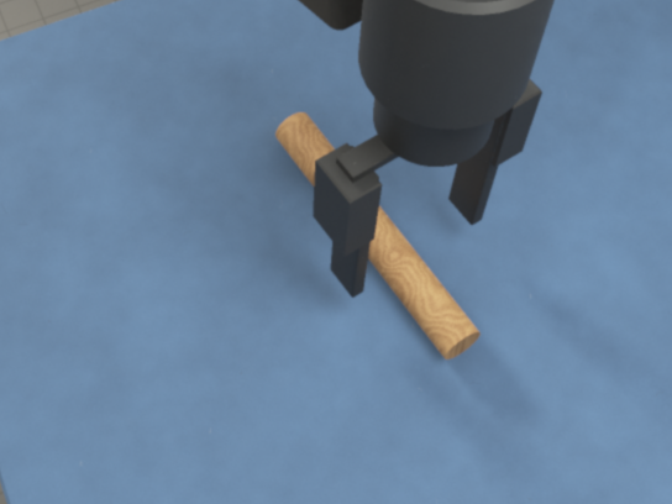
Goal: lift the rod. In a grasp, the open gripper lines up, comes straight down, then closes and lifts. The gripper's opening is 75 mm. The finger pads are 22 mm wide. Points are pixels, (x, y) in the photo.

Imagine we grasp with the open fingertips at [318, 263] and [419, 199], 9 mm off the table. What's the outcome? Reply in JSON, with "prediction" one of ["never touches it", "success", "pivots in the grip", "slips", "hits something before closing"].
{"prediction": "success"}
